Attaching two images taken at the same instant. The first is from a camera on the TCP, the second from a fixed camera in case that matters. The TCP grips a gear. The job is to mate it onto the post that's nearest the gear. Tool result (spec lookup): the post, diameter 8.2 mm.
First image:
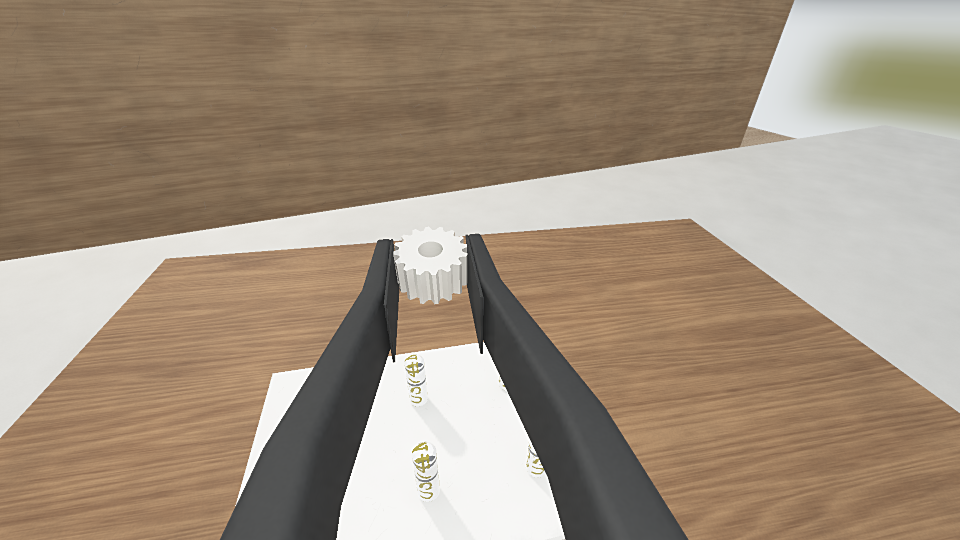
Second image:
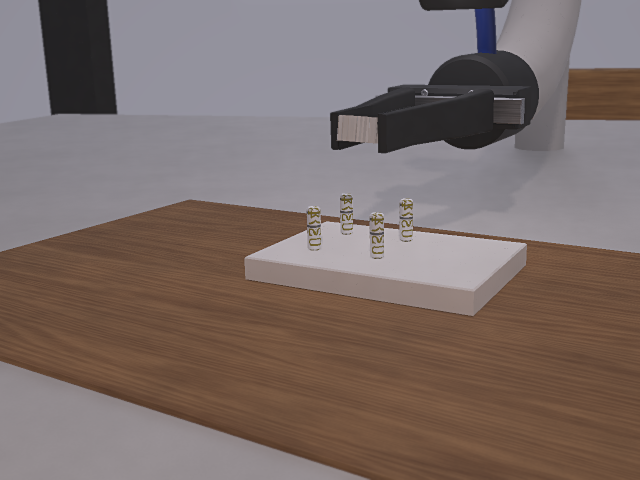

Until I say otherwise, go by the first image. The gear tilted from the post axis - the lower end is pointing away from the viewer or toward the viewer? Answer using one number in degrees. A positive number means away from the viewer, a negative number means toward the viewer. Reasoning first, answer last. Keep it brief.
Lower end at (433, 278)
10 mm back along its center line: (431, 257)
If it were straight, that would be at (431, 254)
The difference has a component of 2.5 px toward the viewer
At about 1.5 px/mm, that's 2.5 / 1.5 = 1.7 mm
Its tail end leans asin(1.7 / 10) = 10° that way, so its lower end points away from the viewer
So: 10
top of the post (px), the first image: (414, 360)
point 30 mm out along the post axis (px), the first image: (407, 303)
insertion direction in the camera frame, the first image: [-0.01, 0.83, 0.55]
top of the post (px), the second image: (376, 213)
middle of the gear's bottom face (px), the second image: (359, 142)
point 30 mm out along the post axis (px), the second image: (376, 160)
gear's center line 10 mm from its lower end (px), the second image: (361, 123)
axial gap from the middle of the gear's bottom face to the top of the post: 39.6 mm
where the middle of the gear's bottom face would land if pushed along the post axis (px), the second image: (360, 211)
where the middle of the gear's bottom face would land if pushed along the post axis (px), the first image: (438, 355)

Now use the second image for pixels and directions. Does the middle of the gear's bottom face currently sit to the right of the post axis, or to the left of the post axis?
left

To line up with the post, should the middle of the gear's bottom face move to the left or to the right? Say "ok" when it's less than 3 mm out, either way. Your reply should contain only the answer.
right
